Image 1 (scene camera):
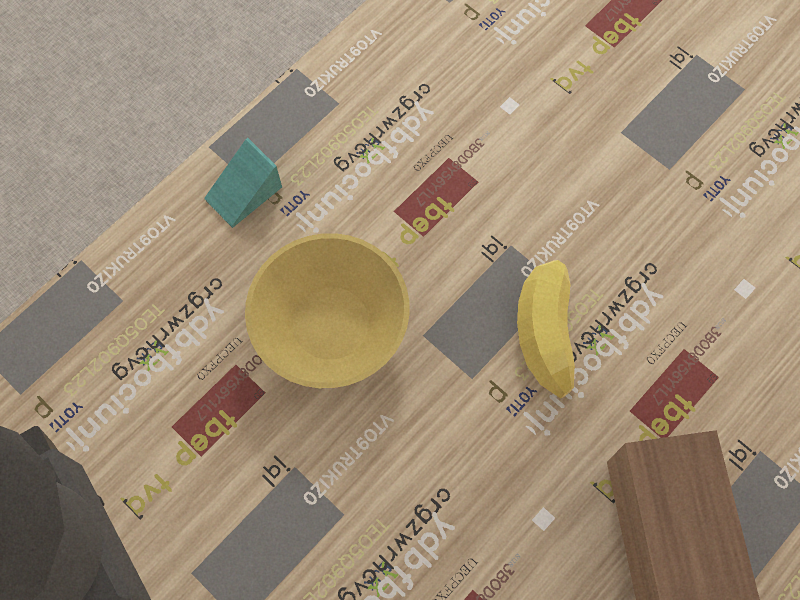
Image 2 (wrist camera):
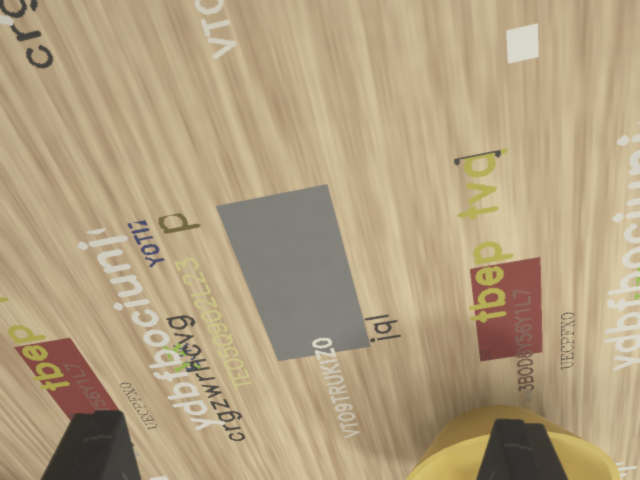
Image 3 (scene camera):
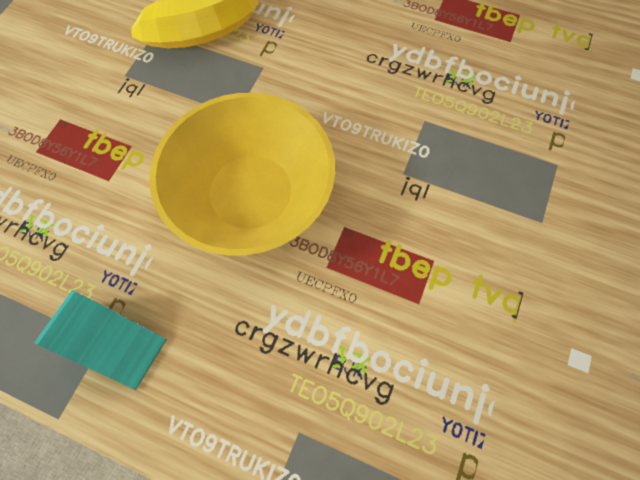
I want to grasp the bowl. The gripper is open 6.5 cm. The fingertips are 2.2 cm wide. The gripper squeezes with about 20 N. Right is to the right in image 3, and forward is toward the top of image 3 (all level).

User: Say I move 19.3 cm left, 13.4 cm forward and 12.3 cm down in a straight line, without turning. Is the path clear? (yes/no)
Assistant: no
